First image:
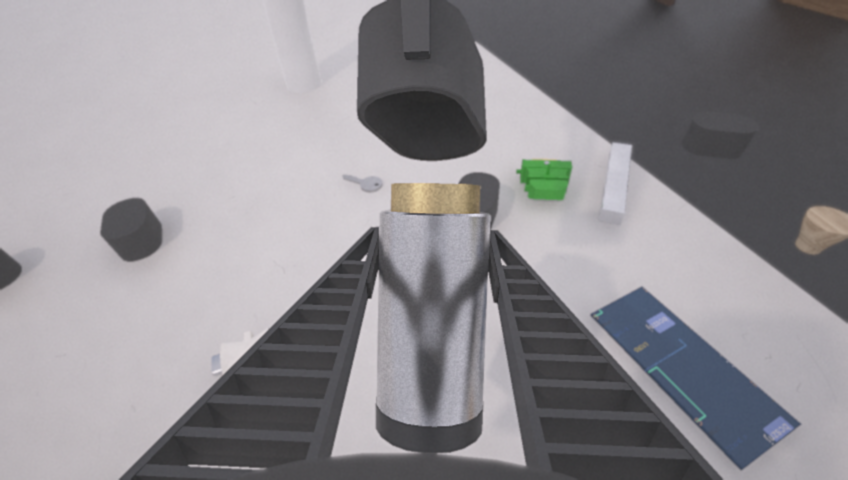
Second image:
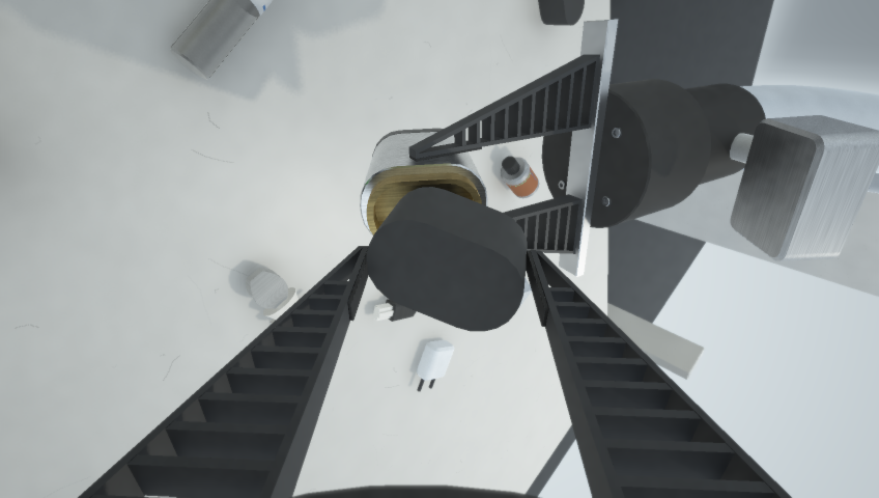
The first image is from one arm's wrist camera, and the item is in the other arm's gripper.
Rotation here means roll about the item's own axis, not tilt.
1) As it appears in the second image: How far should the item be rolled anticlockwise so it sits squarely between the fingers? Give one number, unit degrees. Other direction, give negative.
17
